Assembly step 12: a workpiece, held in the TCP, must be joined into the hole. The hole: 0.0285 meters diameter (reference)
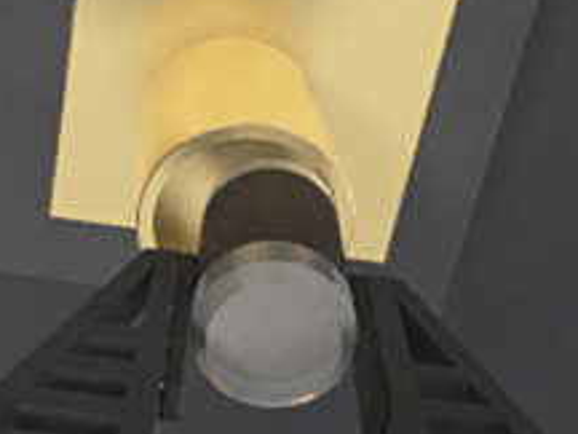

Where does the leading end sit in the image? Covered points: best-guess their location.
[269, 216]
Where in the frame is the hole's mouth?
[245, 224]
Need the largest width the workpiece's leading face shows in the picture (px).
107
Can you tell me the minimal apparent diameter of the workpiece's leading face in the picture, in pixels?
97
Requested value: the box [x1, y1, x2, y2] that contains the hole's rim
[152, 138, 337, 304]
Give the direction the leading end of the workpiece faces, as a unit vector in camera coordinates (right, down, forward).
[0.08, -0.40, 0.91]
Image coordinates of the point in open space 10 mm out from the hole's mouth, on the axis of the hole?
[249, 255]
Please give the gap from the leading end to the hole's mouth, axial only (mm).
2.8
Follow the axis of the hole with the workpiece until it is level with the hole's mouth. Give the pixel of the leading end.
[267, 208]
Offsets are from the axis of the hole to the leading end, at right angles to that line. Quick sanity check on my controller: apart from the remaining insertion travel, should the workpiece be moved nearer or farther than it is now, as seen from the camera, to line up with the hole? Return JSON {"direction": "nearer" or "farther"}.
{"direction": "farther"}
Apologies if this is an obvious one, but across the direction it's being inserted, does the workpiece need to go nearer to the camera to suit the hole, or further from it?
further
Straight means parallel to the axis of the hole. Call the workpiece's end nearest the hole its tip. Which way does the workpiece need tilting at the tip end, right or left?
Left
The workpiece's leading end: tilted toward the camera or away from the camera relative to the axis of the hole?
away
